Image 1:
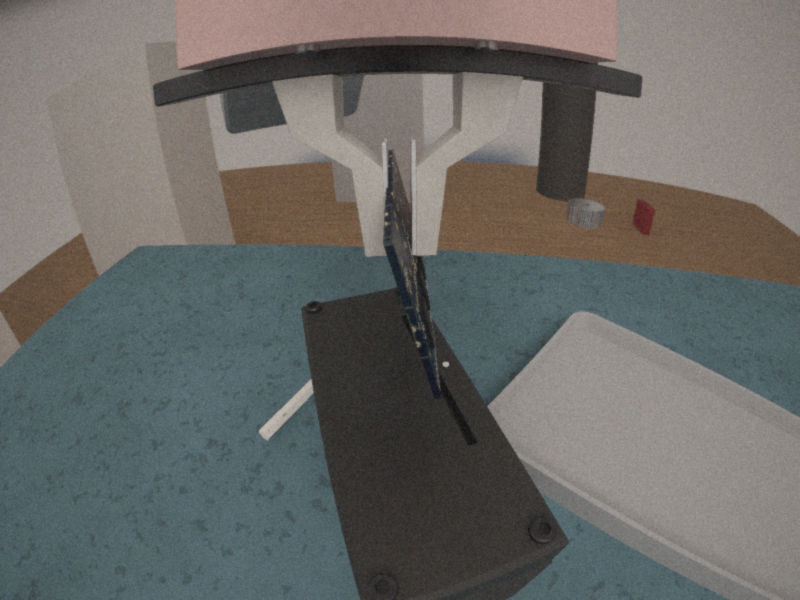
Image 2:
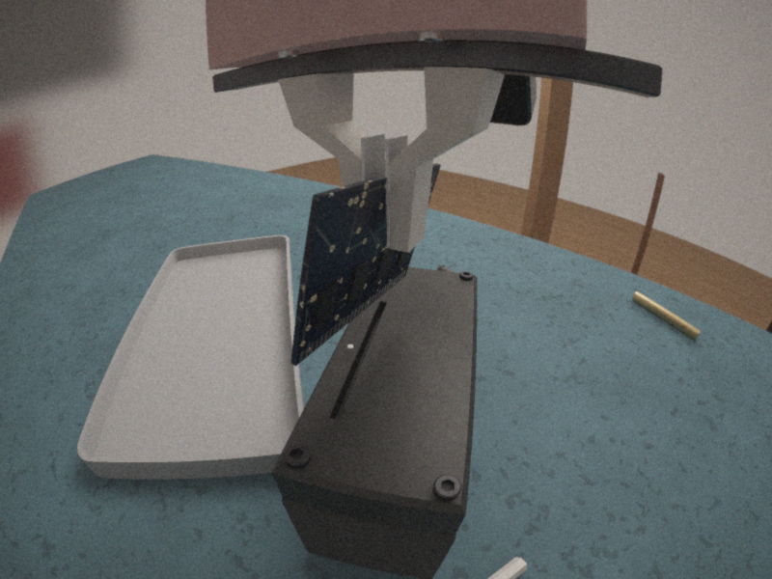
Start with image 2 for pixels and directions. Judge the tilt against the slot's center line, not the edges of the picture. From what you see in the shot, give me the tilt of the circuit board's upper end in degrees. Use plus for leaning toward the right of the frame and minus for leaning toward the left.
12°

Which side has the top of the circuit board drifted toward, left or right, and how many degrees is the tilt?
Right, 12°

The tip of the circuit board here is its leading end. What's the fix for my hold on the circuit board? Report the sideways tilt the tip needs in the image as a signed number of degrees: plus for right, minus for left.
12°

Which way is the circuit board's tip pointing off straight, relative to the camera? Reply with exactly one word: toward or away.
away

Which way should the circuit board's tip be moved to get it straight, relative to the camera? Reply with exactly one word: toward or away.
toward

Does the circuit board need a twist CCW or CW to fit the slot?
It needs a 17° twist CCW.

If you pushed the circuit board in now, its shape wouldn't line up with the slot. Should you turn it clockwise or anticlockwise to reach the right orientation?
Turn it anticlockwise.

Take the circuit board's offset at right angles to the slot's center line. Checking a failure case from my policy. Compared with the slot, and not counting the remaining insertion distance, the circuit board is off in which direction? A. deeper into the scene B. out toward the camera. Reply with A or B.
B

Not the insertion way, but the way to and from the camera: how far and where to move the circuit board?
3.5 mm farther from the camera

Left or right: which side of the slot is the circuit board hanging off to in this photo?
left

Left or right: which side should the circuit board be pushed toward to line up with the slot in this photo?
right

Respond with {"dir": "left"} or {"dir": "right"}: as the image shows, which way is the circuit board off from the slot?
{"dir": "left"}
